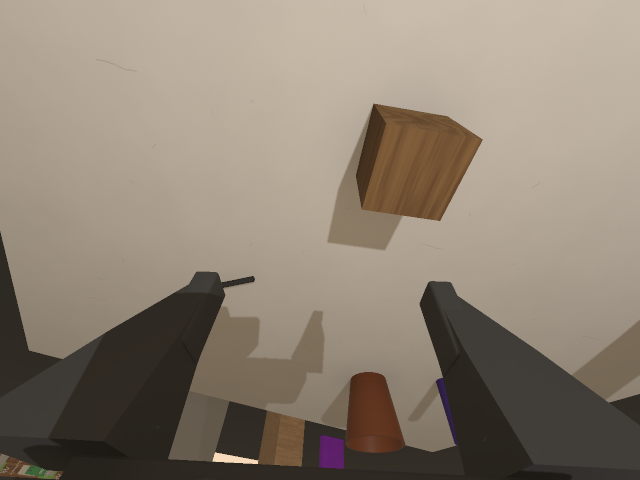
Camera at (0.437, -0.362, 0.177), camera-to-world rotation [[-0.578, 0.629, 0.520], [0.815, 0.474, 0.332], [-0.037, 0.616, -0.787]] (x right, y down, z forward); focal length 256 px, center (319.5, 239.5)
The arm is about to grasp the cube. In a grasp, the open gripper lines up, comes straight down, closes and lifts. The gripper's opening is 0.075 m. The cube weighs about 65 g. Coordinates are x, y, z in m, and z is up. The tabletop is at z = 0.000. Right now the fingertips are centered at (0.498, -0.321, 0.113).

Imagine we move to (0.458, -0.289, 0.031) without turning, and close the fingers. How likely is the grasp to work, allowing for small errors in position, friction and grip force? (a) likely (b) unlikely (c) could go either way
a

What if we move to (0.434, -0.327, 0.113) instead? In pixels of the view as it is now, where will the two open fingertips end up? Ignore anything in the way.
(299, 130) and (618, 141)

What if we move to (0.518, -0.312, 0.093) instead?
(236, 283) and (390, 290)
